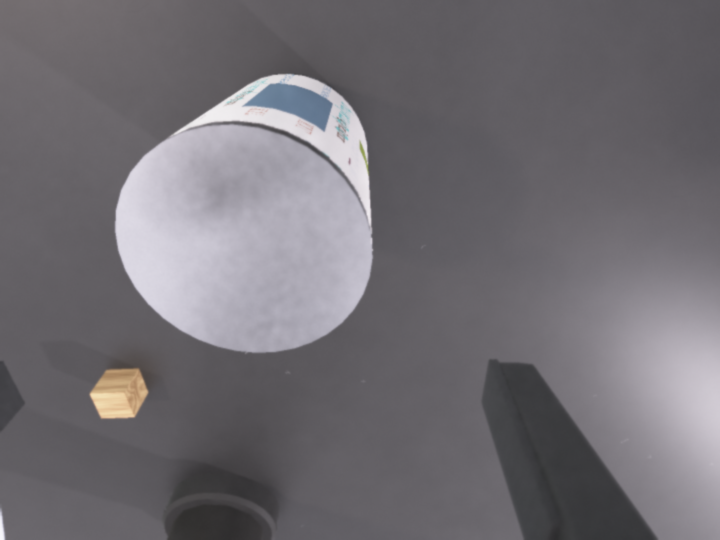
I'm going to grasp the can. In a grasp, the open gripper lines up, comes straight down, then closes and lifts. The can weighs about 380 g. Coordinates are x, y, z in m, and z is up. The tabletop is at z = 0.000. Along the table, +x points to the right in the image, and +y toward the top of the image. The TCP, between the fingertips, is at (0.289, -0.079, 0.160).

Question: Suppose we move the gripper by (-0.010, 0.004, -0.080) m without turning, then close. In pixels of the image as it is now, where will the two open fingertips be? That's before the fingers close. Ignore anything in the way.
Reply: (135, 210) and (403, 209)

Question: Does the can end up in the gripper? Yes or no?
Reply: Yes
